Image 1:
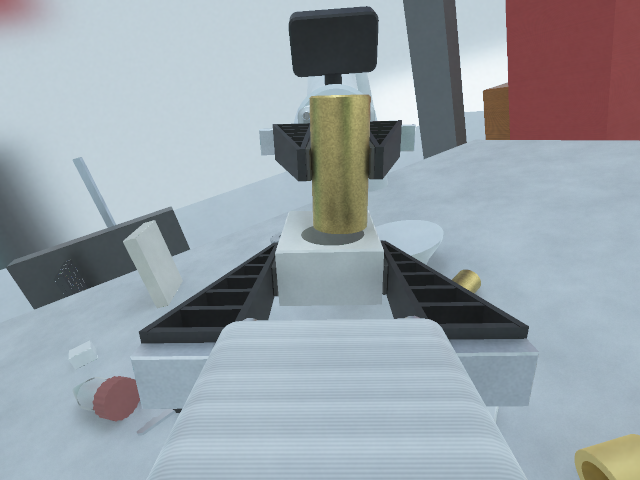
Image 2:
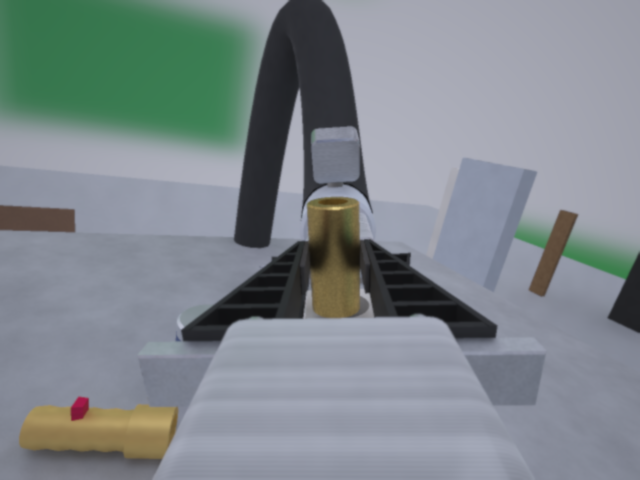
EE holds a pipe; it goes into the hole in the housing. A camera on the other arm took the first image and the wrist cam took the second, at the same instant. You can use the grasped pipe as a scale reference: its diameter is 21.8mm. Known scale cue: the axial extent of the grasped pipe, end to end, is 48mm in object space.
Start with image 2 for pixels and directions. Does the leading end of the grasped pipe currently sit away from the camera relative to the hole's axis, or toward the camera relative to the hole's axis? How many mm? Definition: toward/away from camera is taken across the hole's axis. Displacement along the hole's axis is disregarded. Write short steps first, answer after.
Image 2: tip at (336, 306), hole at (342, 304)
Image 1: tip at (340, 224), hole at (332, 233)
Let g be the gap along the axis, d the offset away from image 2's camera, and s the offset to the right in image 2
s ≈ -3.0 mm
In image 2 it looks -0.7 mm out along the axis: 0.88 g + 0.48 d = -0.7
In image 1 it looks 3.4 mm out along the axis: 0.94 g - 0.35 d = 3.4
Solving: g = 1.8 mm, d = -4.8 mm
Answer: 4.8 mm toward
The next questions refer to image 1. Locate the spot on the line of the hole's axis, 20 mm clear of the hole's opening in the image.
(331, 183)
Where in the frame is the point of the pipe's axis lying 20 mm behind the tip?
(340, 175)
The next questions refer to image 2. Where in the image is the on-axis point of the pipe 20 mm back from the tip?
(334, 265)
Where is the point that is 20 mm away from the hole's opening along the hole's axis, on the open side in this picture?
(342, 265)
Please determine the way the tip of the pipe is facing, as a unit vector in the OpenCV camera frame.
[0.04, 0.94, 0.34]
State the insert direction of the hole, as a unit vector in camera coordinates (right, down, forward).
[0.04, 0.94, 0.33]
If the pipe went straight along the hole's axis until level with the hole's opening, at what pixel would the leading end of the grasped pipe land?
(336, 309)
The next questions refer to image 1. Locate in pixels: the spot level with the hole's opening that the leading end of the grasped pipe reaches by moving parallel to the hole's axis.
(340, 229)
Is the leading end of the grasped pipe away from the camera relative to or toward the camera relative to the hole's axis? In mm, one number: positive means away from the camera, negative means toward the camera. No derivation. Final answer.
4.8
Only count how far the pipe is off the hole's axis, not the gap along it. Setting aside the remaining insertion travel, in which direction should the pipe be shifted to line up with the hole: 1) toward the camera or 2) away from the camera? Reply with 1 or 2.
1
